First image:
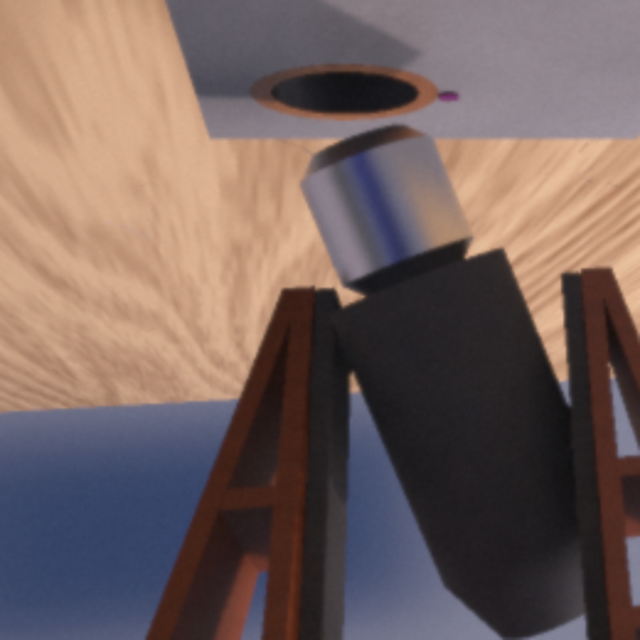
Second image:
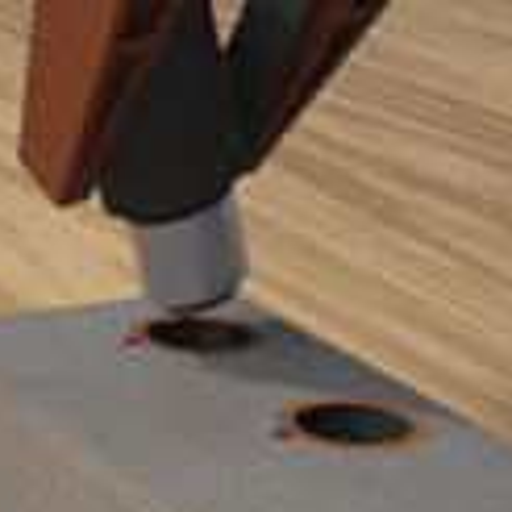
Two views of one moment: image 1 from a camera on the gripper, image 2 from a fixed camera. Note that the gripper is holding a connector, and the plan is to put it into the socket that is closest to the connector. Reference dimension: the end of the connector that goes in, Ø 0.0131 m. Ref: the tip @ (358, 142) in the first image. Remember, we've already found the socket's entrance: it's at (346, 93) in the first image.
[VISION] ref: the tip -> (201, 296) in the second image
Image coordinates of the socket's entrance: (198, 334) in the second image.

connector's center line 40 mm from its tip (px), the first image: (521, 530)
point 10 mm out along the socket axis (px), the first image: (352, 197)
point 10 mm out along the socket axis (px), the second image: (207, 252)
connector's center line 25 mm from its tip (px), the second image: (151, 92)
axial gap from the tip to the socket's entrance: 5.0 mm
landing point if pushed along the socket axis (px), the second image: (196, 337)
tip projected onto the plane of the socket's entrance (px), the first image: (355, 90)
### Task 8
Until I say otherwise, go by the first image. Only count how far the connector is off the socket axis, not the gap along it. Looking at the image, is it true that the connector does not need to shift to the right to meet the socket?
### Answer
Yes
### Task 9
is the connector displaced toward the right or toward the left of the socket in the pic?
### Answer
toward the right
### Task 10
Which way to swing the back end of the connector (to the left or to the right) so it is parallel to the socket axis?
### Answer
left
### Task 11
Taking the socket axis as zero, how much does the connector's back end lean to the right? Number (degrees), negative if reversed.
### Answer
19
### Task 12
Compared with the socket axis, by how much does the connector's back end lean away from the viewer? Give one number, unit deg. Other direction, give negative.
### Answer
6
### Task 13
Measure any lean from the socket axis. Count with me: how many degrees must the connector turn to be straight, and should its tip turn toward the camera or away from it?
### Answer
6 degrees, away from the camera.
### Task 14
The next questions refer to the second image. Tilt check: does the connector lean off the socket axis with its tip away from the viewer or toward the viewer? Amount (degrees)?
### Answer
away, 6 degrees
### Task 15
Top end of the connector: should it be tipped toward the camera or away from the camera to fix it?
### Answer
away
